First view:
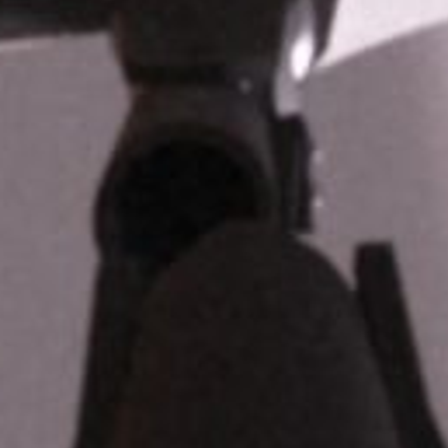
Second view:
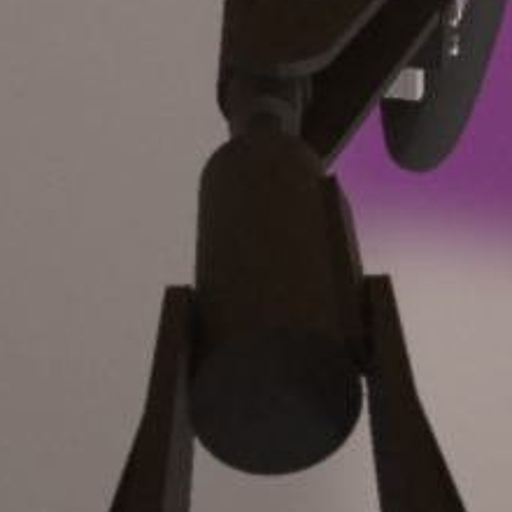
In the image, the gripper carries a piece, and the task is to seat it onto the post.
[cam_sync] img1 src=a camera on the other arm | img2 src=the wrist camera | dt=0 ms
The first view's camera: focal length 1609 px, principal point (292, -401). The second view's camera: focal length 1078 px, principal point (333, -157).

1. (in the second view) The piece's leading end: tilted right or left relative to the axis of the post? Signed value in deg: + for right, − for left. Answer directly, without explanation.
-2
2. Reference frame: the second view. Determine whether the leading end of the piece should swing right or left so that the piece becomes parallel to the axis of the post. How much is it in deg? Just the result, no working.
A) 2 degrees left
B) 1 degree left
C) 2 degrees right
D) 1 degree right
C
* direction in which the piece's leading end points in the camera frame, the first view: [0.04, -0.16, -0.99]
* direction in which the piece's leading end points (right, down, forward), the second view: [-0.10, -0.23, 0.97]
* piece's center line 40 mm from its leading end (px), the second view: (274, 372)
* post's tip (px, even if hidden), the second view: (264, 155)
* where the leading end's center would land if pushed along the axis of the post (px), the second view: (262, 122)
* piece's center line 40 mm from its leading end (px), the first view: (192, 152)
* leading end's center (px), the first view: (185, 218)
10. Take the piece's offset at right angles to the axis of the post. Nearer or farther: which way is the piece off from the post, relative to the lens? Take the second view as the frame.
Nearer
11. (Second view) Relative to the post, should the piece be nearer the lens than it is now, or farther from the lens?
Farther
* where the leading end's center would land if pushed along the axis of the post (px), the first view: (180, 272)
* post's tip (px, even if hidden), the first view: (246, 269)
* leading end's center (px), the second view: (263, 187)
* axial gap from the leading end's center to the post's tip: 20.4 mm
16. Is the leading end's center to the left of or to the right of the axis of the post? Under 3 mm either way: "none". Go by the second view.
none
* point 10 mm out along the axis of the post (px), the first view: (244, 241)
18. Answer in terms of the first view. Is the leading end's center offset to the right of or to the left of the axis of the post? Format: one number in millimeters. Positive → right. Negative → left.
-6.1
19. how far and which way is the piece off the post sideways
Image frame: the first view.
6.1 mm left
